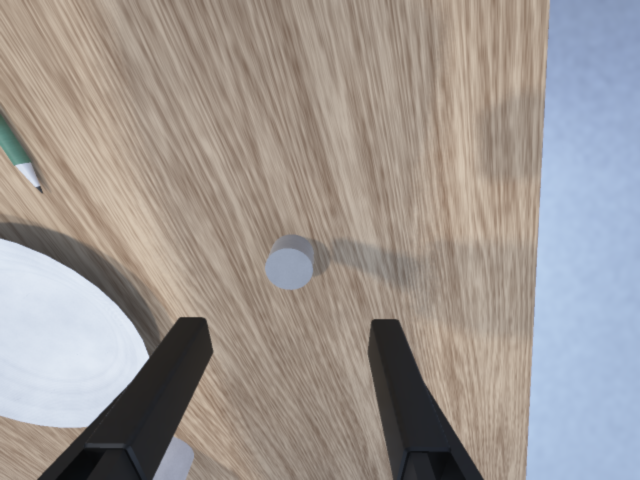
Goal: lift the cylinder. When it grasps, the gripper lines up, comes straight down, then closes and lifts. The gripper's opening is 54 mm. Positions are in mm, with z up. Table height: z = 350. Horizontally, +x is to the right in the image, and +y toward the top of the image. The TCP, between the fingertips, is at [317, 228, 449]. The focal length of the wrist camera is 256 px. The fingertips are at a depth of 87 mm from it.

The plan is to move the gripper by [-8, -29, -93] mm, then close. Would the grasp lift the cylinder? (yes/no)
yes
